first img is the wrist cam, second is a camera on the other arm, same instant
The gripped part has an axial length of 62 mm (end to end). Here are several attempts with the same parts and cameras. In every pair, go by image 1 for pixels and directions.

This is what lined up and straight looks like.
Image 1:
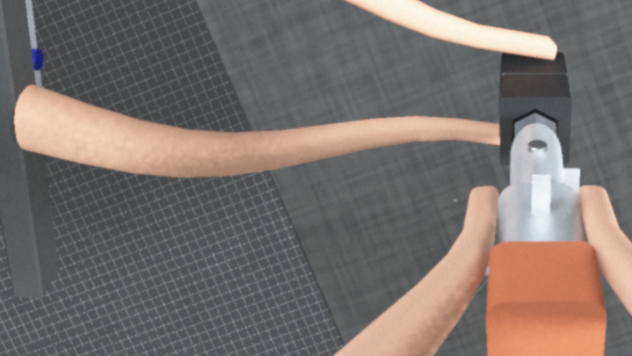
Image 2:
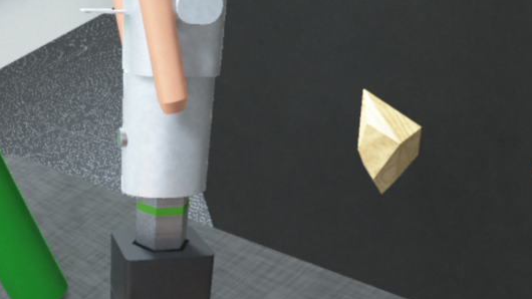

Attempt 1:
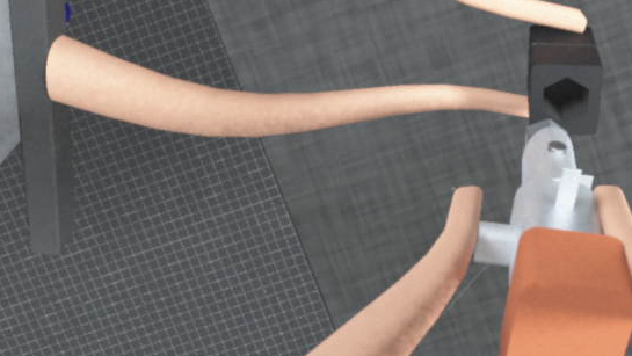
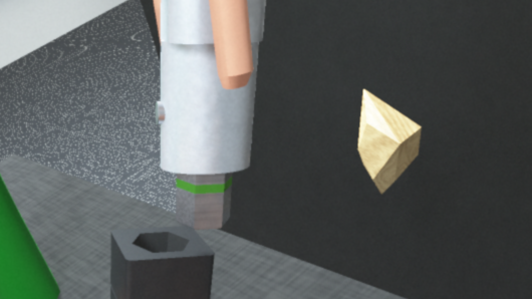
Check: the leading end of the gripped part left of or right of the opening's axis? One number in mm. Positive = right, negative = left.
-5.2
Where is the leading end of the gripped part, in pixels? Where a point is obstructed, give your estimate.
(545, 138)

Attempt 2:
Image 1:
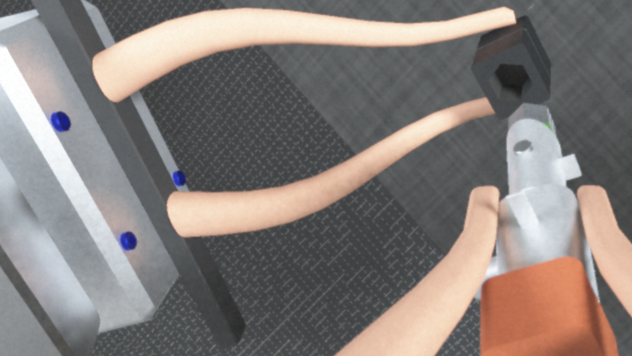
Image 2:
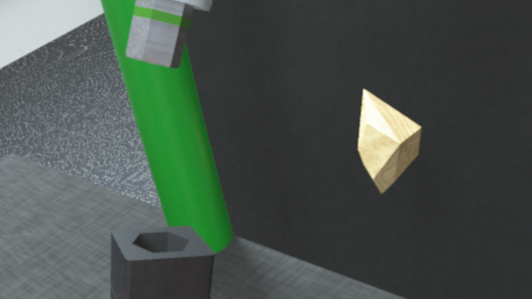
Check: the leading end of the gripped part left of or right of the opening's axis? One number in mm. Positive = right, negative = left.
5.6
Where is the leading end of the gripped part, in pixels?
(531, 120)

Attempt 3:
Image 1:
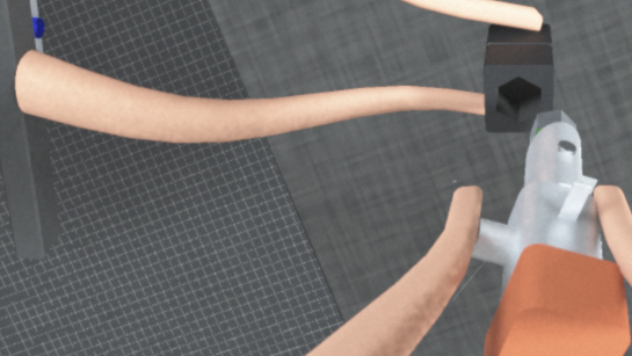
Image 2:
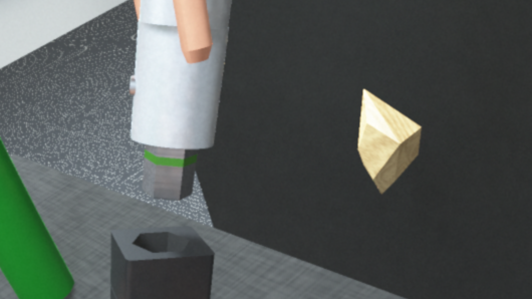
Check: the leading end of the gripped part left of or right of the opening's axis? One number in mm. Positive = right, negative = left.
7.2
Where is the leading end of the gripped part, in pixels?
(553, 127)
